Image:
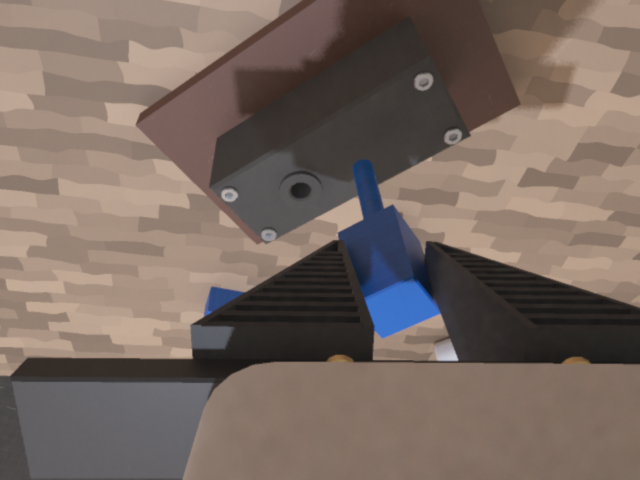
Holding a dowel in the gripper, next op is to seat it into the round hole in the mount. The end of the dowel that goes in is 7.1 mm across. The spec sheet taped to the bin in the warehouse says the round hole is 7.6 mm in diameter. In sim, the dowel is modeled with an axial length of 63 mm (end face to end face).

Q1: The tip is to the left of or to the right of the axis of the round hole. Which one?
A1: Right
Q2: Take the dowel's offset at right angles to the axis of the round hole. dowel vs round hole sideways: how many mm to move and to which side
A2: 23 mm, left
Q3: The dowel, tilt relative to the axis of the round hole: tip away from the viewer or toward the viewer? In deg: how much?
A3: 1° toward
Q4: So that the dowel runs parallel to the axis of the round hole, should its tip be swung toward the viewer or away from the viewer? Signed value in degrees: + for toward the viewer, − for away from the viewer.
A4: -1
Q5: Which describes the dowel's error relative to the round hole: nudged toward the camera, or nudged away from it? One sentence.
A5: It's nudged toward the camera.
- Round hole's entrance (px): [300, 191]
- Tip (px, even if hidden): [362, 167]
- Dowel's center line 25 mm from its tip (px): [373, 214]
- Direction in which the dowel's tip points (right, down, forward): [-0.08, -0.69, 0.72]
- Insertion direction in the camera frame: [-0.06, -0.67, 0.74]
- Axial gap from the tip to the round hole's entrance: 7 mm
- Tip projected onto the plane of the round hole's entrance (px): [360, 155]
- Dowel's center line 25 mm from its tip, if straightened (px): [372, 213]
